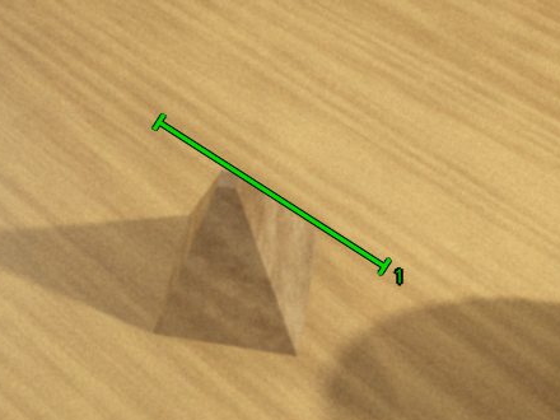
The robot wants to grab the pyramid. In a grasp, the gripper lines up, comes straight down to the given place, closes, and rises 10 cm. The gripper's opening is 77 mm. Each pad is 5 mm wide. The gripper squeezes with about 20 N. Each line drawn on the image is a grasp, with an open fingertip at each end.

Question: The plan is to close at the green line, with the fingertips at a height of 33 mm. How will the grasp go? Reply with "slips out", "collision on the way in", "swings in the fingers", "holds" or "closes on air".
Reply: slips out
